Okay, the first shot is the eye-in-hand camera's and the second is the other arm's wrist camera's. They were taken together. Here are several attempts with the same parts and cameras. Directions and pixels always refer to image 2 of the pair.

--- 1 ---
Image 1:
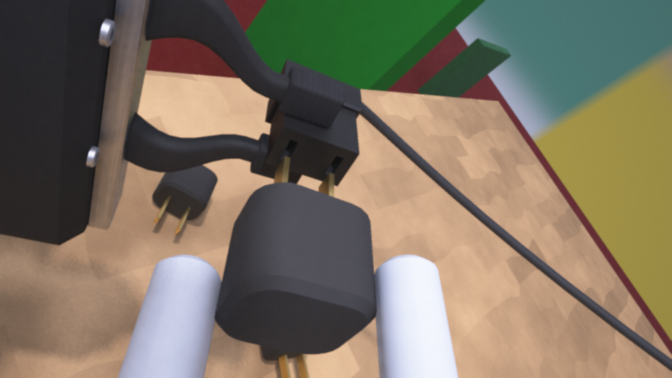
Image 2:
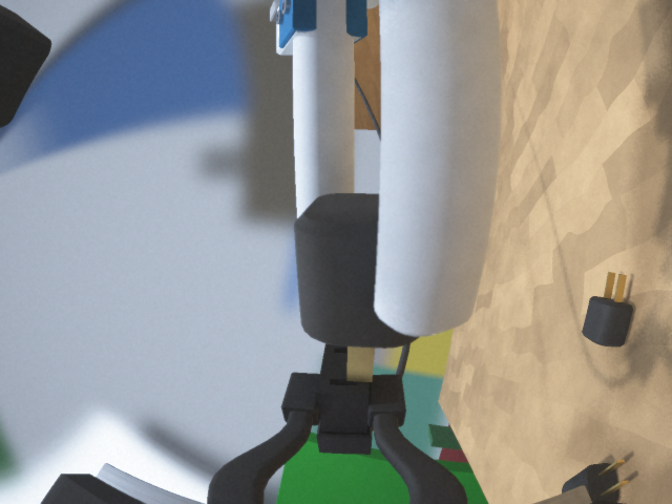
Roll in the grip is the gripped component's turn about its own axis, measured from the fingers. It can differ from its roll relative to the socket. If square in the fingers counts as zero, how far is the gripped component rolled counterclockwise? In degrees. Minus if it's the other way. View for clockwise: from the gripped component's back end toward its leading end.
-28.1
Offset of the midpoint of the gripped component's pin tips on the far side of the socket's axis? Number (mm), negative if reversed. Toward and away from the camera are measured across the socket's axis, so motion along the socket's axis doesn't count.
-0.4
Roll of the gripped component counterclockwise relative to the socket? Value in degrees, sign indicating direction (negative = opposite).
-2.3

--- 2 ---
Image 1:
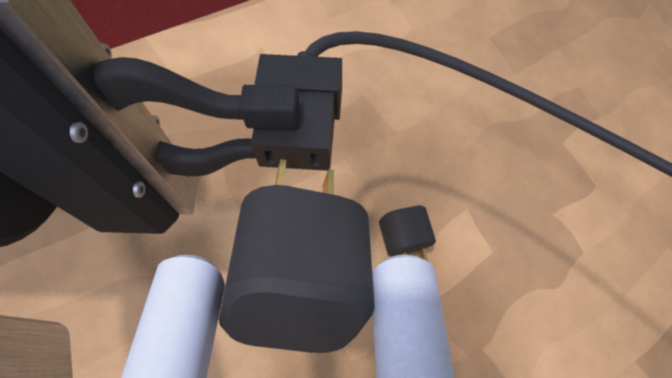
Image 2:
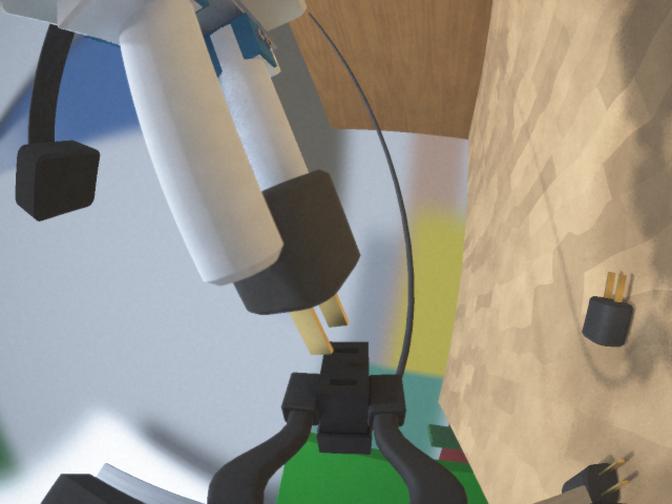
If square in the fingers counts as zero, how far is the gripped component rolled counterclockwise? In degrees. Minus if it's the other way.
-16.0
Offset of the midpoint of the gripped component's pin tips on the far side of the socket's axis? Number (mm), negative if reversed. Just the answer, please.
+4.9
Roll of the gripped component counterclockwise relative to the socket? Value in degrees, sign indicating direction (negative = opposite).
-16.0

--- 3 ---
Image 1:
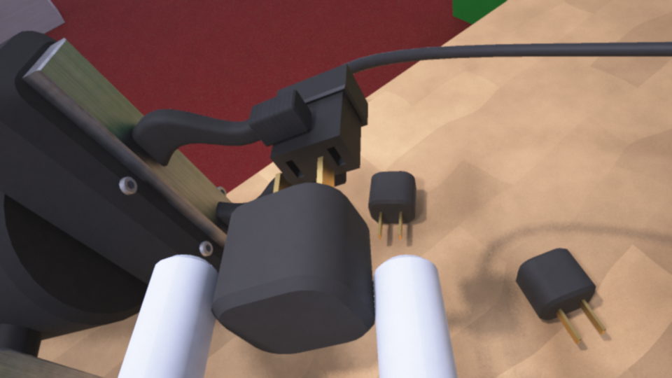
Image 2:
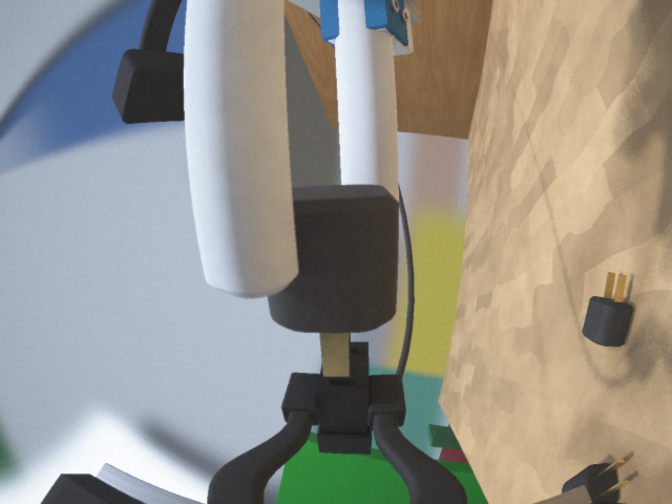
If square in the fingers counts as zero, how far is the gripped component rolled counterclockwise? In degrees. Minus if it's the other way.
+27.1
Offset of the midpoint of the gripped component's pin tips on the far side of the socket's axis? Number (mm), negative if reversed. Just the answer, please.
-1.7
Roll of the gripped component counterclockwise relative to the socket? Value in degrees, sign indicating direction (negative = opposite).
+1.1

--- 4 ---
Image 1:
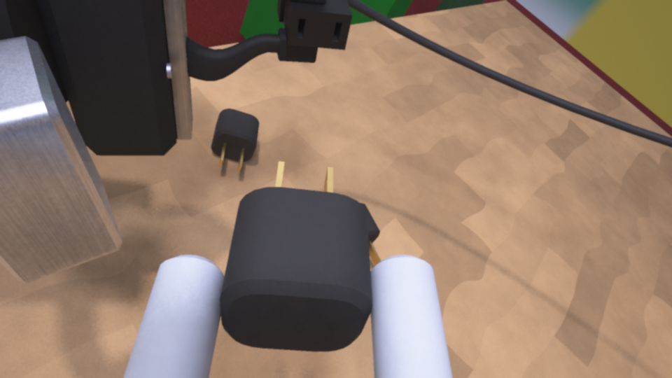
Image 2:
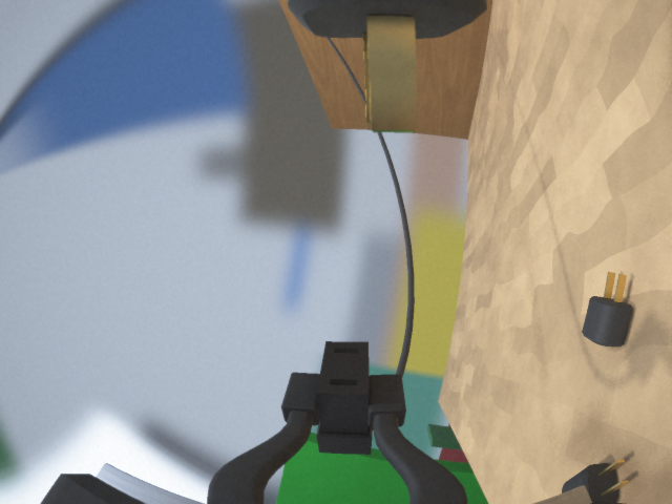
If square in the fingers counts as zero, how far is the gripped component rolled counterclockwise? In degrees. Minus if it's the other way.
-9.1
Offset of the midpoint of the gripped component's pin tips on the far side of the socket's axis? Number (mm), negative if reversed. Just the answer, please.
-10.2
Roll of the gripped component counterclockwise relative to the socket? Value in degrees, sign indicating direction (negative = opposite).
+1.5

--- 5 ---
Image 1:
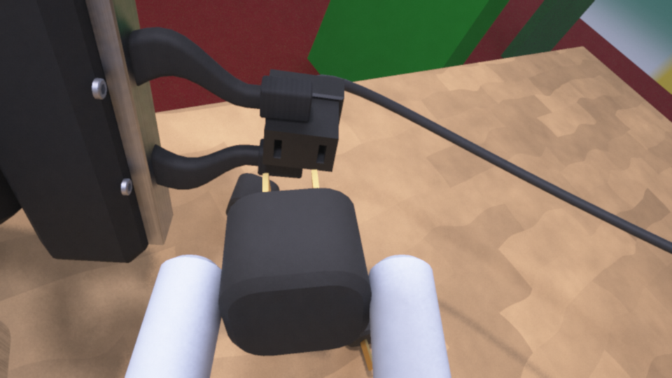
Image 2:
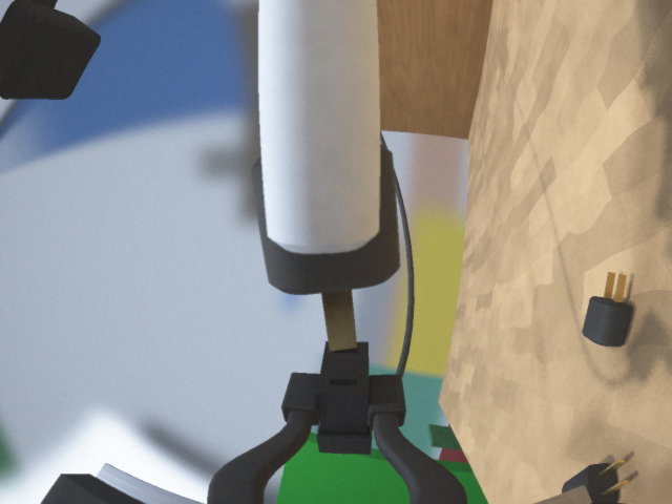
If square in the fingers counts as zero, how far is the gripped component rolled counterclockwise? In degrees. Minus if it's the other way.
+0.2
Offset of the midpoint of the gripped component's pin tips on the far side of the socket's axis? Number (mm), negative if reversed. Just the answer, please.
-1.6
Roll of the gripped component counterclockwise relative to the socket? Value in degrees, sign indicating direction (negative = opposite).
+8.6
